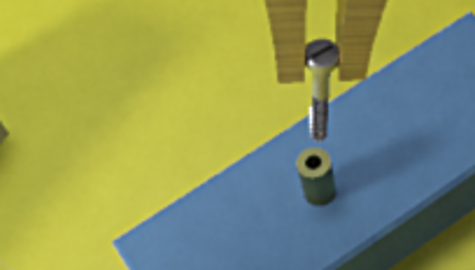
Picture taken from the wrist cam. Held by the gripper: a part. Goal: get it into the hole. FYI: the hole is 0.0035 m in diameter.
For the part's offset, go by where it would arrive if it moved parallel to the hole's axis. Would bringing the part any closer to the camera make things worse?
Yes
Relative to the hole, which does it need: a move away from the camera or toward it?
away
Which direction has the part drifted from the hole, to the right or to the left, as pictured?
It has drifted to the right.
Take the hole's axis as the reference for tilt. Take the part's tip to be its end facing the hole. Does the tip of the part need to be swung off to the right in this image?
Yes.
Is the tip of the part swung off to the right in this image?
No.
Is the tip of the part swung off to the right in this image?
No.
